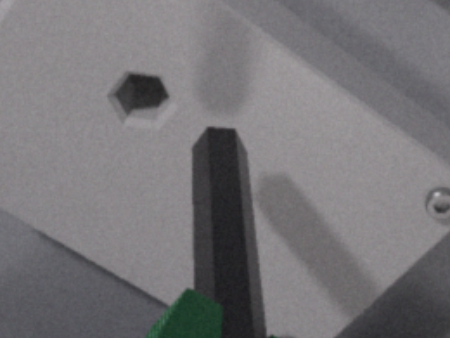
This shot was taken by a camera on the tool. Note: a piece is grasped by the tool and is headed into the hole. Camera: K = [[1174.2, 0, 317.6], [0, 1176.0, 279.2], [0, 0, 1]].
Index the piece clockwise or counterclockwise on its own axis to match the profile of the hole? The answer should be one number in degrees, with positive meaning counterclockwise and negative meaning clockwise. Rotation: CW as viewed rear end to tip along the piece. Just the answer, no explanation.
-1

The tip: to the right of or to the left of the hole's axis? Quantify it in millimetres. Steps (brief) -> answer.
Tip at [219, 148], hole at [142, 100]
Gap along the axis ≈ 7.7 mm
Pushed straight in, it lands at [222, 119]
Its miss has a component of 82.2 px right
Scale that way ≈ 6.87 px/mm
Offset = 82.2 / 6.87 = 12.0 mm
Answer: 12.0 mm right

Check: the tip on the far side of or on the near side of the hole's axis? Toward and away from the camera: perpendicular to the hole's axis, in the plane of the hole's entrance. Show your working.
Tip at [219, 148], hole at [142, 100]
Gap along the axis ≈ 7.7 mm
Pushed straight in, it lands at [222, 119]
Its miss has a component of 3.6 px to the far side
Scale that way ≈ 5.87 px/mm
Offset = 3.6 / 5.87 = 0.6 mm
Answer: far side

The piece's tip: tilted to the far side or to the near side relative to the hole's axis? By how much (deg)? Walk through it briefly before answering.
If it were straight, the piece would be seen about 33° from end-on
It's seen about 25° from end-on
Its rear end leans 33 - 25 = 8° to the near side, so its tip points to the far side
Answer: 8° to the far side

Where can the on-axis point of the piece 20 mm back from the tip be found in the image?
[223, 215]

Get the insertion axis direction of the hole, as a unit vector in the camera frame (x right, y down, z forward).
[0.00, -0.63, 0.78]

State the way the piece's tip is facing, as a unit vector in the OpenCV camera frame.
[-0.10, -0.52, 0.85]

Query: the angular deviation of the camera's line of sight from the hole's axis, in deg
31
